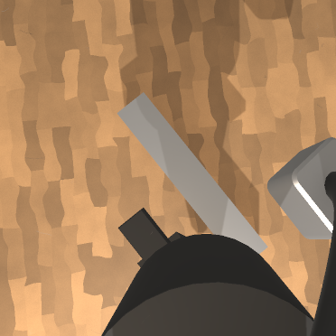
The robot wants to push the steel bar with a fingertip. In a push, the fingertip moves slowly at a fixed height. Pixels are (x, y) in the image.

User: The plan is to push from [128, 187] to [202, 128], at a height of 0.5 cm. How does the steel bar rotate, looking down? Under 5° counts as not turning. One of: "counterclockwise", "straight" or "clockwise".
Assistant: clockwise
